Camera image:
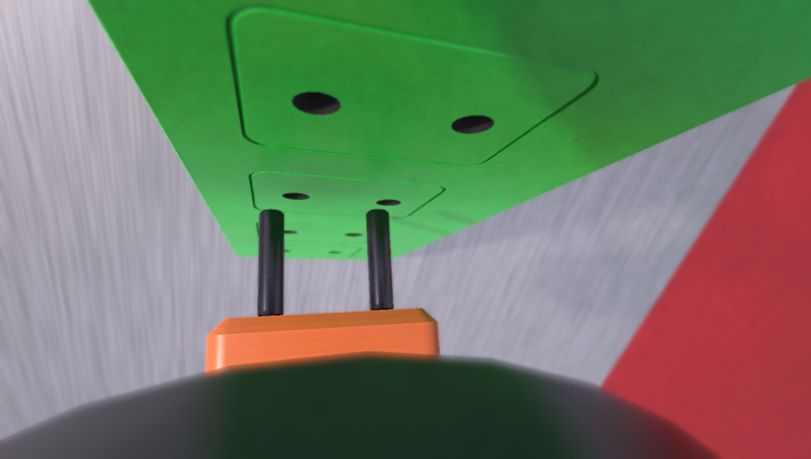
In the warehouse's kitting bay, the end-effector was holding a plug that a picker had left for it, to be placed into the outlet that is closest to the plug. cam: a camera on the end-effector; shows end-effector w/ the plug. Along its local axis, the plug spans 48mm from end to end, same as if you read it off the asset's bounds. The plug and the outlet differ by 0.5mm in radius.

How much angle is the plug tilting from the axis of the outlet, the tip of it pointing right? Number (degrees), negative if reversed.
-2
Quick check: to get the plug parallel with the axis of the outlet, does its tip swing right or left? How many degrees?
right, 2°
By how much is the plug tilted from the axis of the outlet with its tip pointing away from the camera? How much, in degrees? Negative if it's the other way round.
2
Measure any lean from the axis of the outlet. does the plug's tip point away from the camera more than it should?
yes
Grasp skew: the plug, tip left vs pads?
yes
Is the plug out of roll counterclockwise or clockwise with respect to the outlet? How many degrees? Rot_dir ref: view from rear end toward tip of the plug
counterclockwise, 6°
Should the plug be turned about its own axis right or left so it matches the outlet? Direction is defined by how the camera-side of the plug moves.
right
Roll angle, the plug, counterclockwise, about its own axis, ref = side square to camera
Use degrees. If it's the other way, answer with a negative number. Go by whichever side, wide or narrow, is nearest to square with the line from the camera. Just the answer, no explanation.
-1
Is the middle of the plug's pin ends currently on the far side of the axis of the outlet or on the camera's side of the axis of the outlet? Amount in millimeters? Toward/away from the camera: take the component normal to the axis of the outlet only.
camera's side, 8 mm
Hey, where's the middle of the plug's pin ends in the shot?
[325, 211]
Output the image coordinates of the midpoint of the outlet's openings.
[343, 199]
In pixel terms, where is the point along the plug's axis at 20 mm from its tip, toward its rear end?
[327, 322]
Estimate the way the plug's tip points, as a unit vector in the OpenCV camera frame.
[-0.06, -0.97, 0.22]
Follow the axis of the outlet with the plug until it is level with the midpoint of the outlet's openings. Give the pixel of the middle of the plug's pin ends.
[326, 188]
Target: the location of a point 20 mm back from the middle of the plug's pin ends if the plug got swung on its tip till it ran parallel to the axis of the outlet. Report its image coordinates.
[323, 323]
